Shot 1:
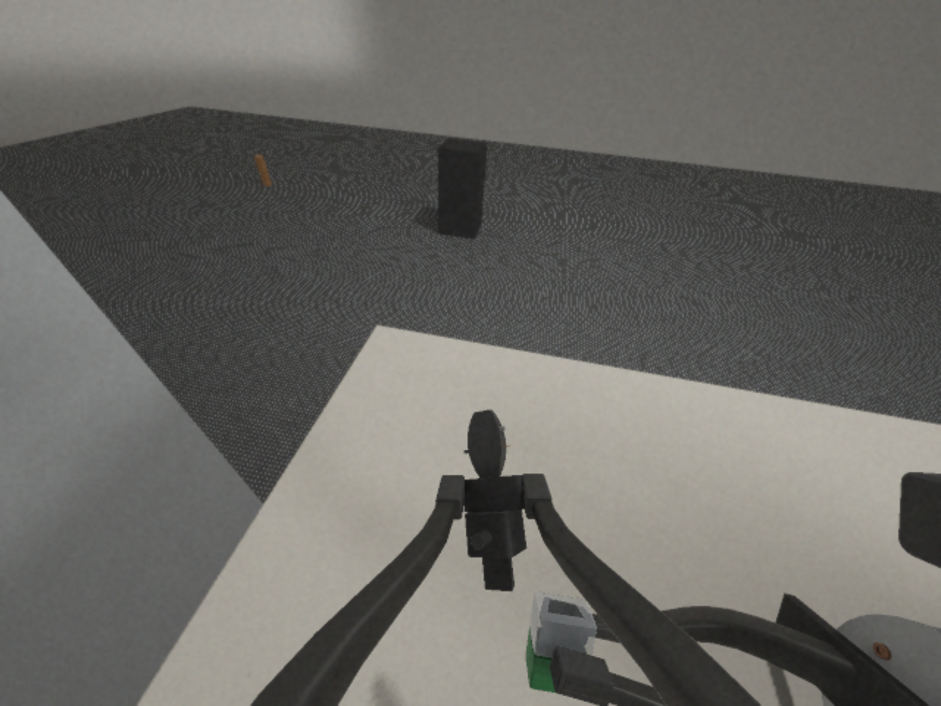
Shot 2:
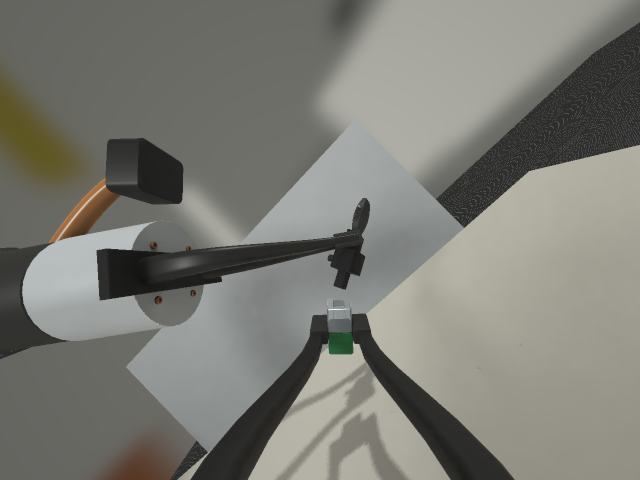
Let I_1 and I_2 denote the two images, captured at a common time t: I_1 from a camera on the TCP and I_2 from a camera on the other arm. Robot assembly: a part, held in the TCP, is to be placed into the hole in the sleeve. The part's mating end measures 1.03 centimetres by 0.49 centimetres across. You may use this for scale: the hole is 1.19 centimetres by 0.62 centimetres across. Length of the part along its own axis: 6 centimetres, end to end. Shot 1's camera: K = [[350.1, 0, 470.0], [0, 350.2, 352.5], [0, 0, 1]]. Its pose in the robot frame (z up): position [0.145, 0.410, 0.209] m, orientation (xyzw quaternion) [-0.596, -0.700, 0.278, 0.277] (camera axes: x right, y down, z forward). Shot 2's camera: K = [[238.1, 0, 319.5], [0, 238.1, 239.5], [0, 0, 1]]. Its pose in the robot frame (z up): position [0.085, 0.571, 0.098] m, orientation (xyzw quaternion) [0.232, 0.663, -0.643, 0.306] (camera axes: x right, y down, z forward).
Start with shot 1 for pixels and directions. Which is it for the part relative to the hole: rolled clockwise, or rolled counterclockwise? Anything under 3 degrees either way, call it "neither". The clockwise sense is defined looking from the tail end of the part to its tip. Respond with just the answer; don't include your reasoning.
clockwise

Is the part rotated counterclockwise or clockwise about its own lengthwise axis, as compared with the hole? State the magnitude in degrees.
27.8 degrees clockwise

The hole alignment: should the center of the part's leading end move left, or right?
right

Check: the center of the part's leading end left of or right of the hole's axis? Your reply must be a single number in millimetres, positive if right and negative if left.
-20.9

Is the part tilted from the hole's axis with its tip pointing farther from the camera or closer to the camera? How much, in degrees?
16.9 degrees closer

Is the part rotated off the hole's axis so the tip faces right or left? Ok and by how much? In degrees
17.5 degrees right

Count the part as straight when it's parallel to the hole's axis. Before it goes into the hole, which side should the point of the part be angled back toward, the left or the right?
It should be angled back toward the left.
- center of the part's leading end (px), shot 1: [501, 588]
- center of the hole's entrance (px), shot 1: [564, 608]
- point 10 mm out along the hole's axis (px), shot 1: [568, 578]
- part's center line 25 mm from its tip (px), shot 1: [493, 508]
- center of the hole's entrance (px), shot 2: [338, 303]
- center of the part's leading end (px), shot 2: [340, 288]
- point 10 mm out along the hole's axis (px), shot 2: [337, 284]
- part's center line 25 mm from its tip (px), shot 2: [351, 250]
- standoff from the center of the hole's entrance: 2.4 mm
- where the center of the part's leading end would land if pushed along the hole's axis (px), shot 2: [340, 291]
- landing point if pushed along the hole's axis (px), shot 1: [500, 595]

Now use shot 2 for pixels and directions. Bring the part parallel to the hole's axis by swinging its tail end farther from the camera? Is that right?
no

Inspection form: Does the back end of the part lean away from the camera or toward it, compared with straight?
The back end leans 14.2° away from the camera.
